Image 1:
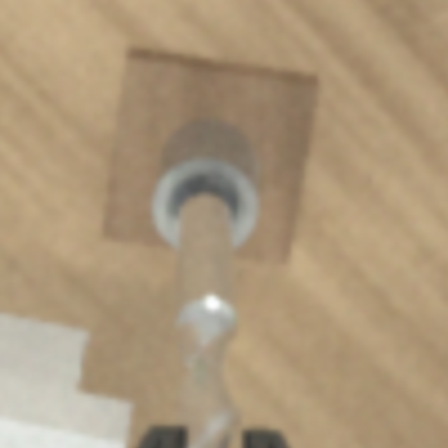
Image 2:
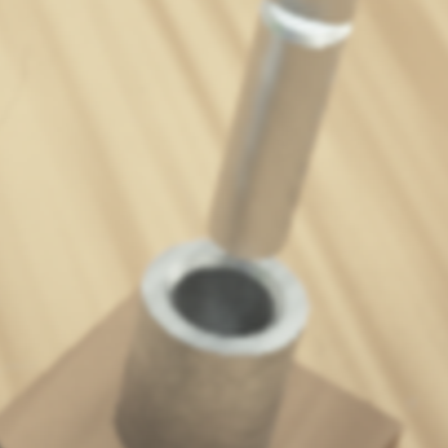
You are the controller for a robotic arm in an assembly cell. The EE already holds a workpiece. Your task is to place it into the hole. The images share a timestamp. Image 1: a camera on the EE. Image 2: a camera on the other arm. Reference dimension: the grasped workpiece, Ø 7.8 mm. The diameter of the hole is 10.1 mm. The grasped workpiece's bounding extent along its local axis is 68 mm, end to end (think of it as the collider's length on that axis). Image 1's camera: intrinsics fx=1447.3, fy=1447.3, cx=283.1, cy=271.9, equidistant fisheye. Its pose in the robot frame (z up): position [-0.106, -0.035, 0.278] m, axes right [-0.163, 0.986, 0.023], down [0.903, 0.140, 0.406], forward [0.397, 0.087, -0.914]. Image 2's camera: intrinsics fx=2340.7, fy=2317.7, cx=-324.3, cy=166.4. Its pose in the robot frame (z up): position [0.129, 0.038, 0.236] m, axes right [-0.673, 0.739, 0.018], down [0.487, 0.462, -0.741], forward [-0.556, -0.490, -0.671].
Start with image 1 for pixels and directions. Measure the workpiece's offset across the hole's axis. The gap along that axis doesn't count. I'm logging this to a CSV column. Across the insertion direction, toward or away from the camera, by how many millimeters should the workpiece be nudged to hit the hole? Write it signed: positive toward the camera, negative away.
-1.5

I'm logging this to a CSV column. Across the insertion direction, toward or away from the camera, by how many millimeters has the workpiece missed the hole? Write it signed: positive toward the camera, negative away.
1.5

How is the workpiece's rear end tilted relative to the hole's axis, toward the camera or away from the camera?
away
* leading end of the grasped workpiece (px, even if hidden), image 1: (204, 216)
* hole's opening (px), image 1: (205, 208)
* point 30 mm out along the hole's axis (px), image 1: (199, 291)
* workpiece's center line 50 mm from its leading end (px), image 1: (210, 417)
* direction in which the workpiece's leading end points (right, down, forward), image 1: [-0.06, -0.50, 0.86]
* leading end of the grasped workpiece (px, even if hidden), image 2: (245, 234)
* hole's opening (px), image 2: (224, 295)
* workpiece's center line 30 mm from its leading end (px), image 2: (306, 11)
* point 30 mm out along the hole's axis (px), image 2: (284, 58)
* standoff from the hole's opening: 7.1 mm
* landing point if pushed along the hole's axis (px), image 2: (232, 286)
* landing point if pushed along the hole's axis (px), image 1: (205, 198)
